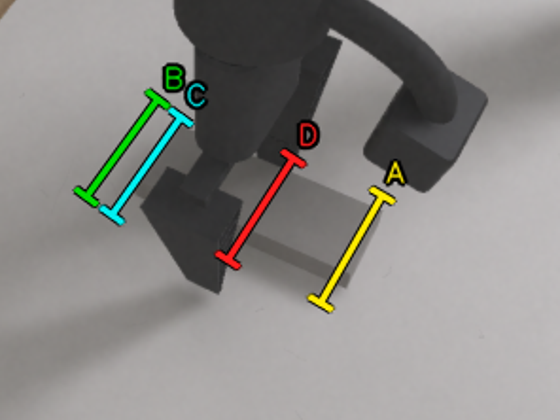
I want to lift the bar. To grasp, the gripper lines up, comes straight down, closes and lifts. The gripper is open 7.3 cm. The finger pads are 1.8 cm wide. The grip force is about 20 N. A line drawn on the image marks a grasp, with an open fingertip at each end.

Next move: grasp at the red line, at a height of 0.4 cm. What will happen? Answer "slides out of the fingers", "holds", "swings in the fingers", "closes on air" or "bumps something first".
holds
